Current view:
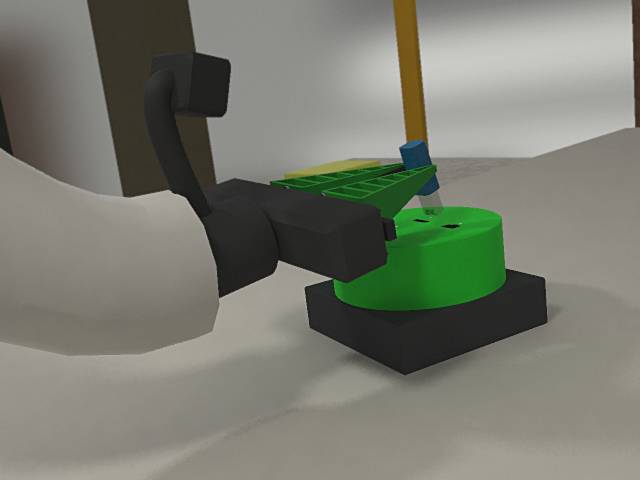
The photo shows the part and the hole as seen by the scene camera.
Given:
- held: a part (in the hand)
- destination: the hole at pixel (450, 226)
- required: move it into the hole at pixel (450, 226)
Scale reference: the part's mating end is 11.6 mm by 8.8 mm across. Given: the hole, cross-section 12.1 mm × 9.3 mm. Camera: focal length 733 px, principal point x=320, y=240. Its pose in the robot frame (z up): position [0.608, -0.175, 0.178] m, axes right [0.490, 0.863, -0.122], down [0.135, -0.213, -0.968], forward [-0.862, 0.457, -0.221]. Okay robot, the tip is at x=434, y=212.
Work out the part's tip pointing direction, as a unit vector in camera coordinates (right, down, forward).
[0.35, 0.88, 0.32]
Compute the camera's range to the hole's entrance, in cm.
47.8 cm
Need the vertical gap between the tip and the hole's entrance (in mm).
11.2
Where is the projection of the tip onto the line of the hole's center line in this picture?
x=449, y=209
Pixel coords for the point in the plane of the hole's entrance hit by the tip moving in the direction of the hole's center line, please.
x=435, y=230
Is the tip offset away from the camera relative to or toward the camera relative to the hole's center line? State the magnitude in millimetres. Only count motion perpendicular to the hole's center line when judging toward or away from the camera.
Hard to tell from this view: probably between 17.0 mm toward and 5.0 mm toward. A closer look or another angle would help.
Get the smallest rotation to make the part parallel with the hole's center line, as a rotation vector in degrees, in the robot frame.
[-15, 1, 0]
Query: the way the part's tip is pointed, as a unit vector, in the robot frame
[0.01, 0.26, -0.97]
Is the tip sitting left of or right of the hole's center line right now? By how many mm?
9.4 mm left
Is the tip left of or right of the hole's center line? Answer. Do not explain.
left
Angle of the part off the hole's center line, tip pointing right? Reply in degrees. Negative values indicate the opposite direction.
12
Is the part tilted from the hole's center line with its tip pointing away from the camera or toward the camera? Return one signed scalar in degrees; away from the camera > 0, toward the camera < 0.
9
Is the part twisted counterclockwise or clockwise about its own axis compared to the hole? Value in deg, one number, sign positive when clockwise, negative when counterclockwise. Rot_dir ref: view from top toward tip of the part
-7
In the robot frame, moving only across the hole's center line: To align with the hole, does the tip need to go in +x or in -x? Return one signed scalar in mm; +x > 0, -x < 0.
0.6
